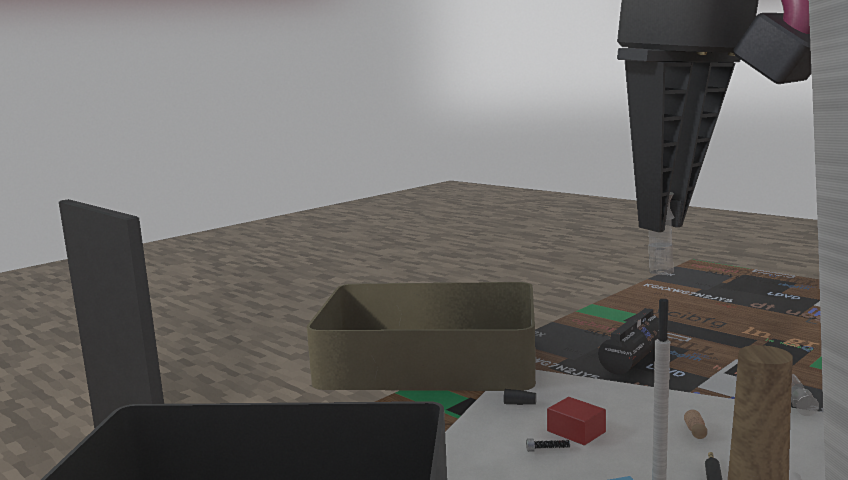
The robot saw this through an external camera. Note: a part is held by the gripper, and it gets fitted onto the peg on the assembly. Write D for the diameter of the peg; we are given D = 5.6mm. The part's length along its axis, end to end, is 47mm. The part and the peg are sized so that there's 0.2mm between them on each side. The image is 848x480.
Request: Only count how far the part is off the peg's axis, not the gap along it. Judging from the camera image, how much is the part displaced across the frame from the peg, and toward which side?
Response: 1.8 mm toward the left

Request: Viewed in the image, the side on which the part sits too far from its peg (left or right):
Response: Left

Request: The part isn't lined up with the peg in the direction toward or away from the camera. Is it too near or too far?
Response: Too near

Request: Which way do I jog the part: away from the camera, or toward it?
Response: away

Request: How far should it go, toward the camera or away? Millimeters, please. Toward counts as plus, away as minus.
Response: -16.0 mm

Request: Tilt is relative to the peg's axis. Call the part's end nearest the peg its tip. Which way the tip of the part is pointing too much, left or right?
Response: It points too much to the right.

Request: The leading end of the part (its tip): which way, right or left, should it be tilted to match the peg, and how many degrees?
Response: Left, 3°

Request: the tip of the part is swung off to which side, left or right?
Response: right
